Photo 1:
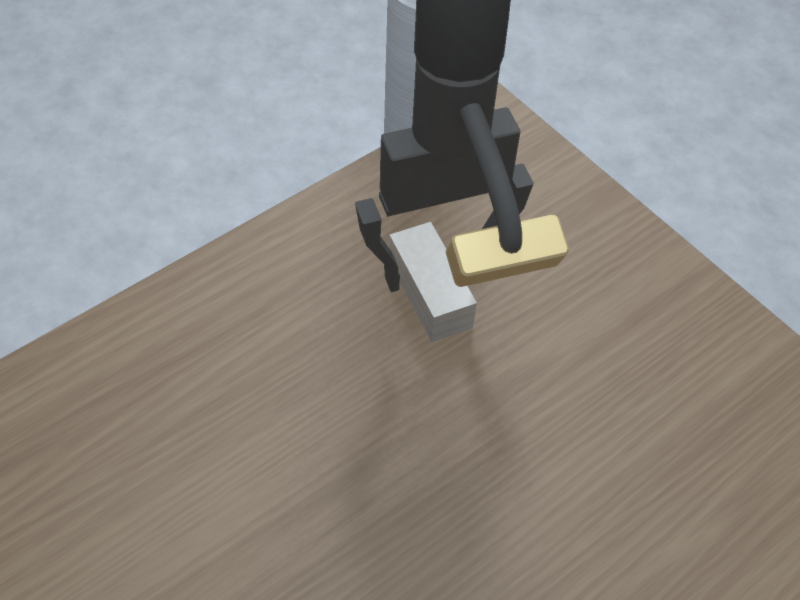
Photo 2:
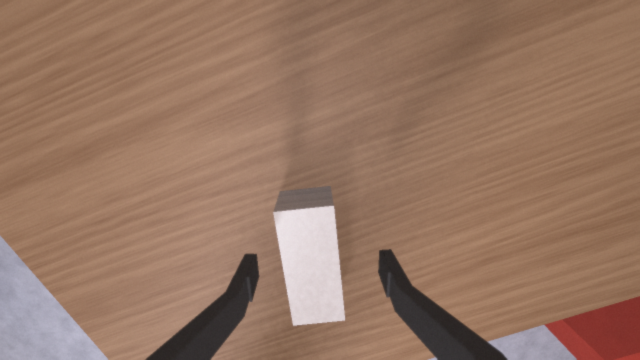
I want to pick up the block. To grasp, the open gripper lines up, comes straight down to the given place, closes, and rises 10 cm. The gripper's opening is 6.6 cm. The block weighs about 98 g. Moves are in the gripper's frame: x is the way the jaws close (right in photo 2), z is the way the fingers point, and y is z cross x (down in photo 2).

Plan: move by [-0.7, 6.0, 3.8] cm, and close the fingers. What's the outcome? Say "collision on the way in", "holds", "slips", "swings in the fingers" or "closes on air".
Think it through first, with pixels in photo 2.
Open fingertips: [265, 303] and [354, 300]
Their height above the table: 1.9 cm
Way in: clear.
The fingers overlap it by 1.6 cm from their tips.
Width at the pads: 3.6 cm
Once gripped, the pads press on it head-on.
Weight: about 98 g
Center of mass: [312, 255], 4.0 cm horizontally from the middle of where it's gripped
The pads can hold that.
Answer: holds

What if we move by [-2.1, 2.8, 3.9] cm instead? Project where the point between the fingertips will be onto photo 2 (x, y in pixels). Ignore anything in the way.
[288, 264]

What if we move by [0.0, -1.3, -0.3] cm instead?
[318, 246]

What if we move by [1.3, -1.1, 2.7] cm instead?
[337, 222]

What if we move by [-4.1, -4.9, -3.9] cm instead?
[202, 215]

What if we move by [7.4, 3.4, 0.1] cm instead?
[443, 306]

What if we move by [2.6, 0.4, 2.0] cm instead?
[360, 248]
